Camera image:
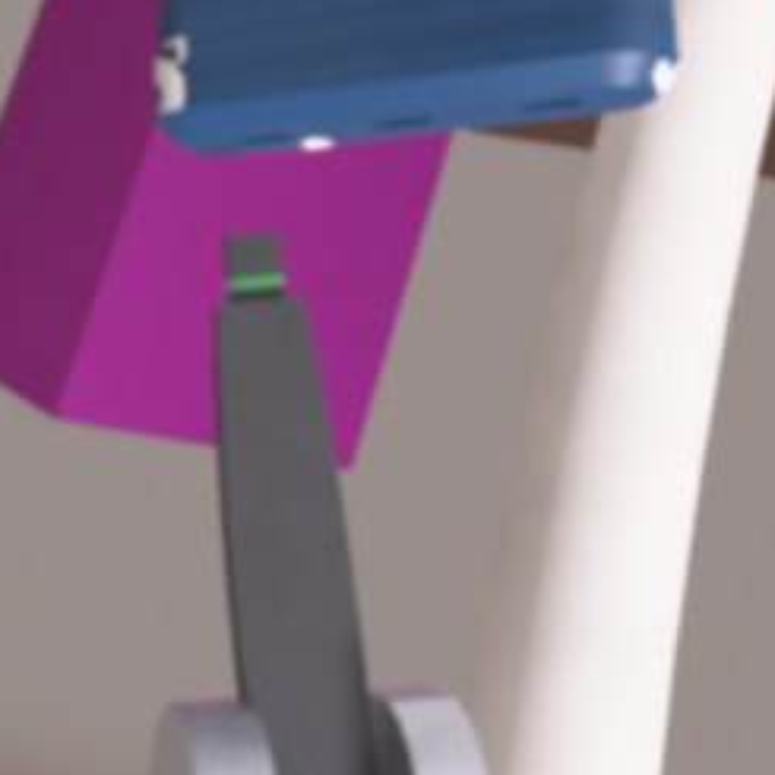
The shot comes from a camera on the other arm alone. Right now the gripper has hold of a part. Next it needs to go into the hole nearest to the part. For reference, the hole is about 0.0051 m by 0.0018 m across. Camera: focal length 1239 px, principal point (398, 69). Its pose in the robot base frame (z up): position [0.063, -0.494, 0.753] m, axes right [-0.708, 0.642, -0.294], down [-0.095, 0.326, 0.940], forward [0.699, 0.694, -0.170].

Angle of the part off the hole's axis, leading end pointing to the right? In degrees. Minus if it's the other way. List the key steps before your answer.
Leading end at (249, 235)
30 mm back along its center line: (296, 640)
If it were straight, that would be at (243, 643)
The difference has a component of 52.9 px to the right
At about 13.91 px/mm, that's 52.9 / 13.91 = 3.8 mm
Its rear end leans asin(3.8 / 30) = 7° that way, so its leading end points to the left
=> -7

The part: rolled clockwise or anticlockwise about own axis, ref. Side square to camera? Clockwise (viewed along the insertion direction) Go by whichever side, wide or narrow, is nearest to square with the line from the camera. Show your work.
Across its leading end, its midline runs from (221, 237) to (277, 233)
Square to the camera, that would run from (221, 239) to (277, 231)
So it's rolled about 11° clockwise
=> Clockwise

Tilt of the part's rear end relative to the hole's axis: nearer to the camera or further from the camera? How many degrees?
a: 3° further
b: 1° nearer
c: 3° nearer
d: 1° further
c

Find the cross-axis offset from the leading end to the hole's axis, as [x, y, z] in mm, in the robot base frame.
[-0.2, 1.2, -0.2]

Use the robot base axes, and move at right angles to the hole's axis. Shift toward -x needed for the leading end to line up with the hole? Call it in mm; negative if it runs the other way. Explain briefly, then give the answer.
Move to the right ≈ 1.0 mm, along [-0.63, 0.72, -0.30]
Move further from the camera ≈ 0.7 mm, along [0.71, 0.69, 0.17]
x: 1.0 × -0.63 + 0.7 × 0.71 = -0.1 mm
=> 0.1

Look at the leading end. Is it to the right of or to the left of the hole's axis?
Left

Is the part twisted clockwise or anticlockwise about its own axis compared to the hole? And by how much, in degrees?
Clockwise, 35°

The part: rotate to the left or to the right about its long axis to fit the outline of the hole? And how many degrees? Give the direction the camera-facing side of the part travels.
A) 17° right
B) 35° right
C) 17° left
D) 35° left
D

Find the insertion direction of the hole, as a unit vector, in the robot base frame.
[0.33, -0.10, -0.94]
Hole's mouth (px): (262, 139)
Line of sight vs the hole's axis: 75°
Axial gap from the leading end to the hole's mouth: 8.2 mm
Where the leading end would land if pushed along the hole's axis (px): (250, 137)
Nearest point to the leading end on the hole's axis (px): (261, 236)
